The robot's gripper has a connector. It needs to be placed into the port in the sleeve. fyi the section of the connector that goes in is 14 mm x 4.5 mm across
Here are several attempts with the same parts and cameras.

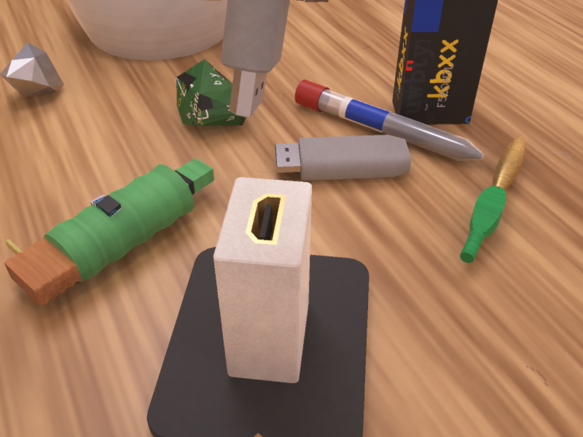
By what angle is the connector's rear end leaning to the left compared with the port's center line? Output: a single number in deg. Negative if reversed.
-10

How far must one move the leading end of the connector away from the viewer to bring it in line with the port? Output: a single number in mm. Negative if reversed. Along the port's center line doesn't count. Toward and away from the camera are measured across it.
0.3
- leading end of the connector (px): (245, 107)
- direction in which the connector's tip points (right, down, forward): [-0.16, 0.90, 0.41]
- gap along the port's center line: 30.6 mm

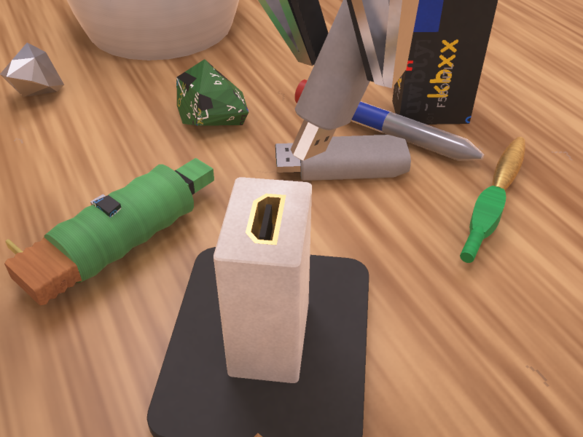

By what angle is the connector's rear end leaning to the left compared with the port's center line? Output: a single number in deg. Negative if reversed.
-23

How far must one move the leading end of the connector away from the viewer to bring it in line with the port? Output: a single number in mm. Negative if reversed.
-10.7
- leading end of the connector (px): (306, 151)
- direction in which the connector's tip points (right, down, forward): [-0.40, 0.82, 0.41]
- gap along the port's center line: 11.0 mm
